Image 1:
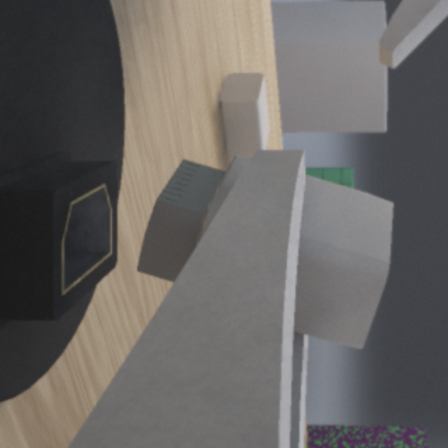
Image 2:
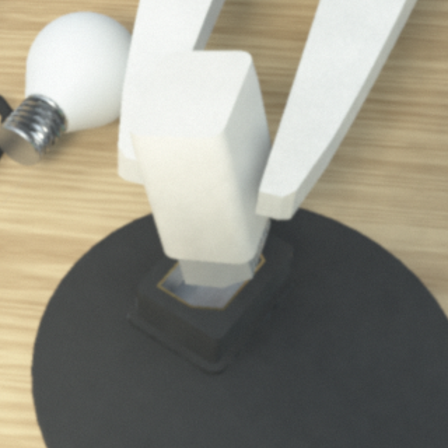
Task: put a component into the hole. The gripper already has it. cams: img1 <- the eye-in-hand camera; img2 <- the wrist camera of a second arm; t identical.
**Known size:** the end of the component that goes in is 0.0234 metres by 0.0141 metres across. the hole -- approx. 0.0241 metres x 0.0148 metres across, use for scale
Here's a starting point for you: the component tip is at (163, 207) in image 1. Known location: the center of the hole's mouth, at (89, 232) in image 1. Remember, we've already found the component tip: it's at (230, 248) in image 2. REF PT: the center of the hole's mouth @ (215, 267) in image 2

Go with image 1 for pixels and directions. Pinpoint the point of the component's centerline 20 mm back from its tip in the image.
(258, 235)

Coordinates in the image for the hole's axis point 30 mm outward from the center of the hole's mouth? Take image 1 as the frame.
(238, 232)

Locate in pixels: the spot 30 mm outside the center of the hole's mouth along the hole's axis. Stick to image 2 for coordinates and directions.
(226, 188)

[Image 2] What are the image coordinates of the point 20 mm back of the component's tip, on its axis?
(214, 184)

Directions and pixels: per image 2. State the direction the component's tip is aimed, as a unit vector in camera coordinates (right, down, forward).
[0.29, 0.71, 0.64]

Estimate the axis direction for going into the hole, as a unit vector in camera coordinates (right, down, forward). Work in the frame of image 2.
[0.05, 0.62, 0.79]

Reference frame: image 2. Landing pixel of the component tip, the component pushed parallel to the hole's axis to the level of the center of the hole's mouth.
(225, 284)

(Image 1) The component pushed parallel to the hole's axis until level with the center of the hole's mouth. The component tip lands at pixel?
(93, 207)

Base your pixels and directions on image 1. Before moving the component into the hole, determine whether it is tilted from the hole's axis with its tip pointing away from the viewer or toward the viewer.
toward

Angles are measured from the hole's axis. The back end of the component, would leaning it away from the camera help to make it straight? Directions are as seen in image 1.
No

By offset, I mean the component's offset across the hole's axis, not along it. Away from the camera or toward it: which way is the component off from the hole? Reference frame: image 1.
away

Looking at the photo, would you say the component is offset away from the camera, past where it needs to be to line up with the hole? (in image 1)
Yes

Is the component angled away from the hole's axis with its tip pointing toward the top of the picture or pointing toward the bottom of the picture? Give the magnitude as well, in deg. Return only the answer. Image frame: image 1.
16° up

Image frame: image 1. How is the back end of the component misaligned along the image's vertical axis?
Tilted down

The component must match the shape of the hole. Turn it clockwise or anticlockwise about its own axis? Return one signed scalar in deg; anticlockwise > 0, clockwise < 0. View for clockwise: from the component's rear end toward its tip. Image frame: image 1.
-19

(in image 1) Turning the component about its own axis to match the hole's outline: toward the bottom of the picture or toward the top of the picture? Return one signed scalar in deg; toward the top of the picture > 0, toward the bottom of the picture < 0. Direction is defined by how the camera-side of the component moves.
+19

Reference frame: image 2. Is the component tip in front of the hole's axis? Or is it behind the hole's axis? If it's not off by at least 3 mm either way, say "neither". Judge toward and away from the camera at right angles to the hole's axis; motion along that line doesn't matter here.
in front

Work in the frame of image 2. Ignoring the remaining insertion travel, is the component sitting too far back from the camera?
No.
